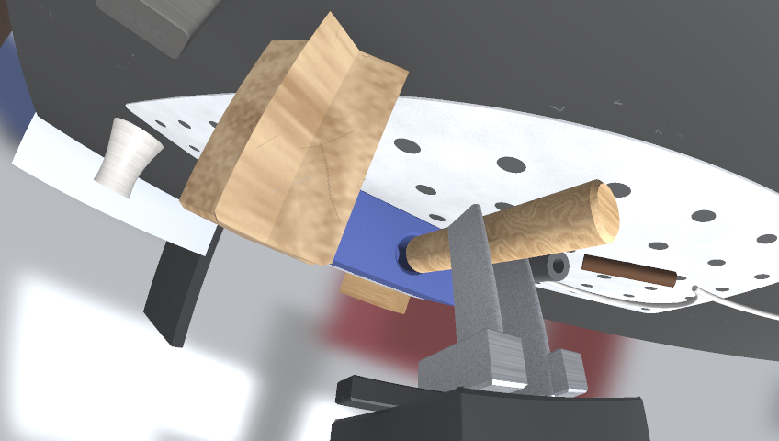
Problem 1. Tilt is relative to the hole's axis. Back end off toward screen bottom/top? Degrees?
Toward screen top, 6°
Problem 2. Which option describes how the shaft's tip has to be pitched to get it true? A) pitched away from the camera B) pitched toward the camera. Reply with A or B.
A
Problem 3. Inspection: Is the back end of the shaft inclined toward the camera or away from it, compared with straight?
The back end is inclined 4° away from the camera.
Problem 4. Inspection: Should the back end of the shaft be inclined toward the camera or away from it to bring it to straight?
The back end should be inclined 4° toward the camera.
